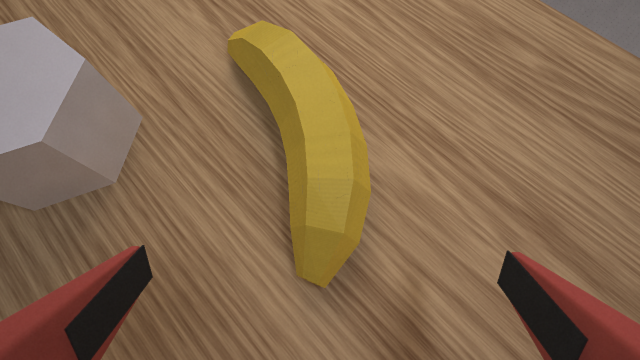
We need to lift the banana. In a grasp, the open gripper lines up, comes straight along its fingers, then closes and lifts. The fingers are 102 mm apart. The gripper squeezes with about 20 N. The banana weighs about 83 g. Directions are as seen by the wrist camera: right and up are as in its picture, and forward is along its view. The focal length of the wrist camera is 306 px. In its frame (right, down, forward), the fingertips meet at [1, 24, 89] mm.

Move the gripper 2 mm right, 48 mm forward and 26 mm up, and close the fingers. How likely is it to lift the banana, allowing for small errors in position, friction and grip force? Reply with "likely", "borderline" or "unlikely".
likely

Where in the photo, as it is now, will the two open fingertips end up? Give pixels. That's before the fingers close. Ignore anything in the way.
[213, 175] and [441, 177]

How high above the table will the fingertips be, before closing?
9 mm
